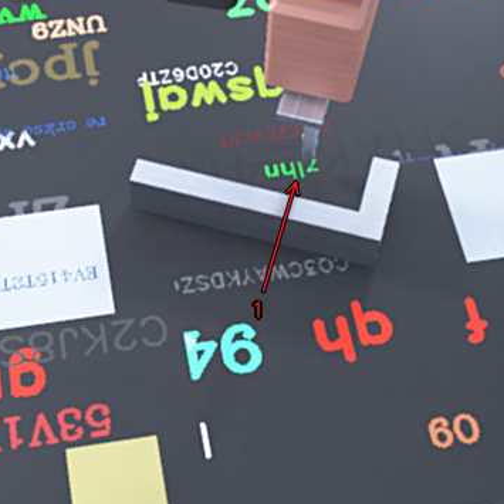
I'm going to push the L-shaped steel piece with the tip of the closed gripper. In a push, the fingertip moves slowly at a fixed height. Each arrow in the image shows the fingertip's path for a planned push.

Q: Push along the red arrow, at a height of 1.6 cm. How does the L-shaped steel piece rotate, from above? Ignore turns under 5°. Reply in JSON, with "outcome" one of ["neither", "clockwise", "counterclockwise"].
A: {"outcome": "counterclockwise"}
